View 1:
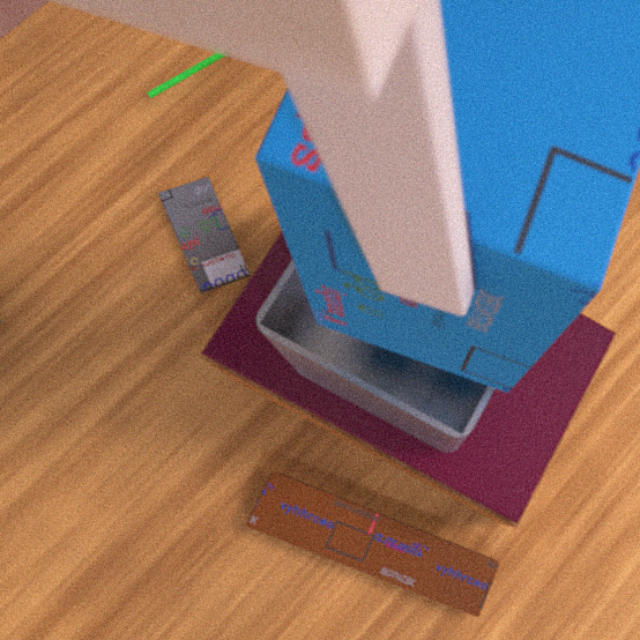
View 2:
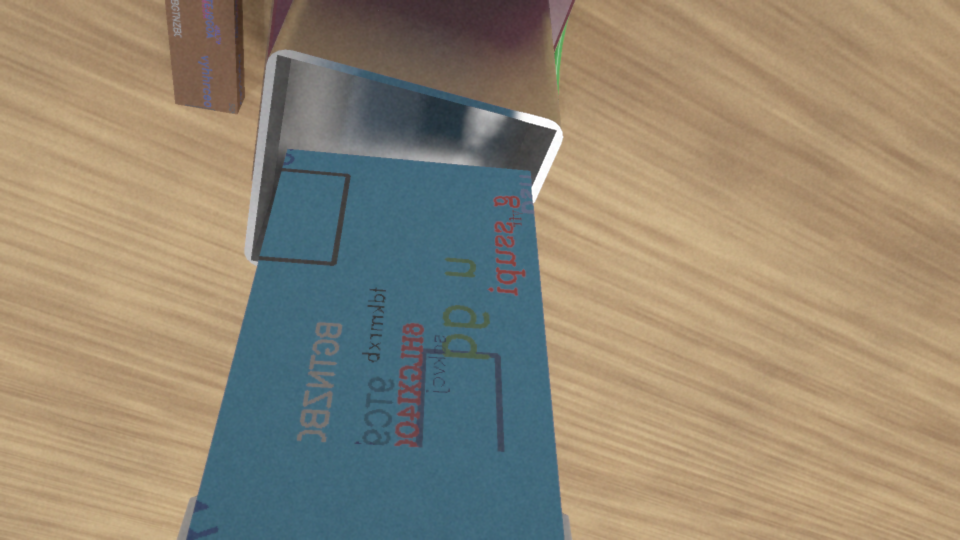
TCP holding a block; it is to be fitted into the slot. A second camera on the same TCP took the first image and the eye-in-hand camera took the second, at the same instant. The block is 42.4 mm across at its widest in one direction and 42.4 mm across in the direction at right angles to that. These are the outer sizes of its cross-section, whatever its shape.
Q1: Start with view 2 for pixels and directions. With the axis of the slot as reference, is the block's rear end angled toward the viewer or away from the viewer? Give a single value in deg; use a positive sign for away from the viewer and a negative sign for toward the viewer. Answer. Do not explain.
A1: +1

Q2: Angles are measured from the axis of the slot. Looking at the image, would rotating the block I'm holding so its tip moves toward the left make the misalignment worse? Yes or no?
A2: Yes

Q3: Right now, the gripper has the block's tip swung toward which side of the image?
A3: Left

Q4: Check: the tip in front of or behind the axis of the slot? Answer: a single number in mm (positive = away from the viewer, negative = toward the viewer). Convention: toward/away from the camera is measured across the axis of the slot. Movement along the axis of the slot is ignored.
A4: +5.2

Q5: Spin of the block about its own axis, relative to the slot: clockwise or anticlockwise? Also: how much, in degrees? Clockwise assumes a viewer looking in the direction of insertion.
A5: 10 degrees anticlockwise

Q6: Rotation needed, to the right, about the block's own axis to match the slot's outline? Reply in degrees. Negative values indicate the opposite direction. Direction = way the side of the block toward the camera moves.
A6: +10
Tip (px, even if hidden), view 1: [447, 271]
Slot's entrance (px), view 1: [418, 284]
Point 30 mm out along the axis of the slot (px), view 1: [419, 237]
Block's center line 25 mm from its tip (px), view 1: [457, 226]
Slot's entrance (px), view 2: [391, 200]
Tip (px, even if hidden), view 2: [404, 244]
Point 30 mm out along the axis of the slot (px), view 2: [374, 314]
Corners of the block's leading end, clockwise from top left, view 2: [290, 149], [527, 171], [495, 320], [300, 306]
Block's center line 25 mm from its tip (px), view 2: [396, 345]
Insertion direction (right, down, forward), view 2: [0.02, -0.70, 0.71]
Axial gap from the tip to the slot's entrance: 6.4 mm
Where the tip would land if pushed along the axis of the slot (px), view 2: [407, 222]
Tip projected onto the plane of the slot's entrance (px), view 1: [446, 280]
